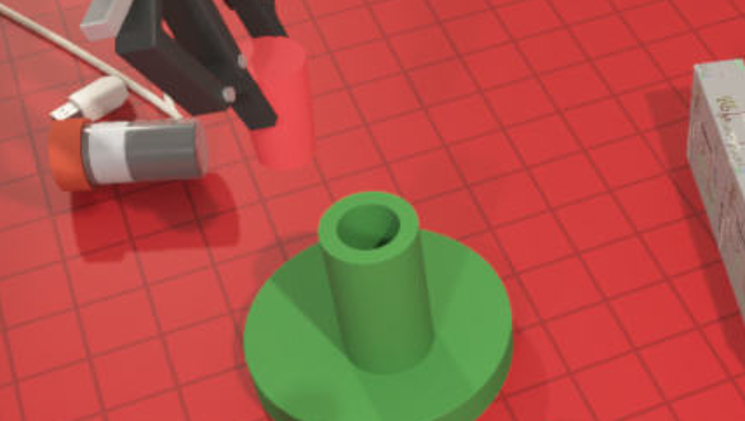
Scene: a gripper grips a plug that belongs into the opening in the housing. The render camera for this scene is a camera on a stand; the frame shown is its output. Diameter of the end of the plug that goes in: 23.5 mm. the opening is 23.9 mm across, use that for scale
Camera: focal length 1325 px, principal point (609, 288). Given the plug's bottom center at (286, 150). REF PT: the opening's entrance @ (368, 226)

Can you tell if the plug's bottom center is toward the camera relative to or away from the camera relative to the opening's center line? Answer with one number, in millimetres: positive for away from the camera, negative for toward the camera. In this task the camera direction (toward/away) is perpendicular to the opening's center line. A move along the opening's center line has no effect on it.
8
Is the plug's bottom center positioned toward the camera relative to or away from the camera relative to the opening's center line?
away
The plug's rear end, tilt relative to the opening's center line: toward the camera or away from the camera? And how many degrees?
away, 2°
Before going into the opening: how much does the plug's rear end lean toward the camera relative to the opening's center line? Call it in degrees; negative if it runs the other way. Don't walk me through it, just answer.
-2
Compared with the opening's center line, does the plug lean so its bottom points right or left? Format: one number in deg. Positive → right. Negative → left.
-1
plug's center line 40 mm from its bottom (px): (267, 59)
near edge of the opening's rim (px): (373, 249)
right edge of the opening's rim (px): (399, 220)
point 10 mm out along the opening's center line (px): (365, 208)
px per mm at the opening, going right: 2.7
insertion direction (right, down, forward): [-0.01, 0.65, 0.76]
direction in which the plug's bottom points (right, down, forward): [-0.02, 0.68, 0.73]
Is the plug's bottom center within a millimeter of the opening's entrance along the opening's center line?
no
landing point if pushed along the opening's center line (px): (303, 224)
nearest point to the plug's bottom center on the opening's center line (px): (354, 153)
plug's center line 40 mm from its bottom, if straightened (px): (265, 62)
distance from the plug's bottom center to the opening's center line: 24 mm
